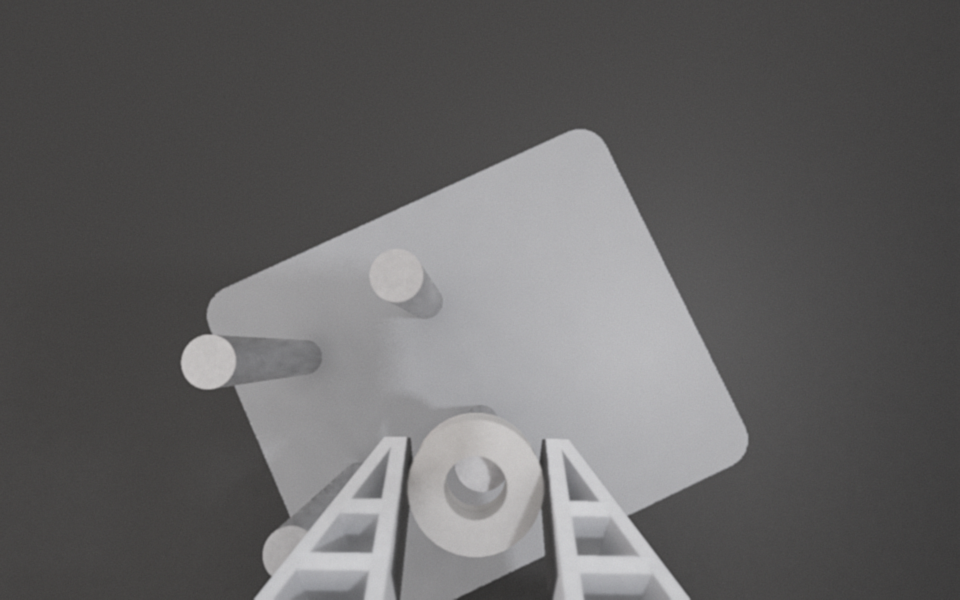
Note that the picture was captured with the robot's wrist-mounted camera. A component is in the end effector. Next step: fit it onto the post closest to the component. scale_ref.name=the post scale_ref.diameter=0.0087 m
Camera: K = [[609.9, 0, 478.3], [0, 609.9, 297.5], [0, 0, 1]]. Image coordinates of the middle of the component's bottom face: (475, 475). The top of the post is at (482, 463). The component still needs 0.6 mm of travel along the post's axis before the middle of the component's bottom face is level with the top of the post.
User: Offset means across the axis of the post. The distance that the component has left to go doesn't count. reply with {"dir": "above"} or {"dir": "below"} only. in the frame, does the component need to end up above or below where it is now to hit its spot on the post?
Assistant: {"dir": "above"}
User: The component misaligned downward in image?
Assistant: Yes
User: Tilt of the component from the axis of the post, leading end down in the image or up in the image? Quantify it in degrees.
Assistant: up, 2.9°
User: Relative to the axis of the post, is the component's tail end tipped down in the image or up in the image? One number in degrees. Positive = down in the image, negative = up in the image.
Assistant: +2.9
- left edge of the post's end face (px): (454, 463)
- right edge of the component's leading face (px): (538, 475)
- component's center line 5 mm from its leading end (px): (475, 484)
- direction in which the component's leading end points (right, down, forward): [0.00, 0.03, 1.00]
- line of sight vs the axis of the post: 10.4°
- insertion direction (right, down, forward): [0.00, 0.08, 1.00]
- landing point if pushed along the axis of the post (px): (475, 474)
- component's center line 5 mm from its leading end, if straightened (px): (475, 482)
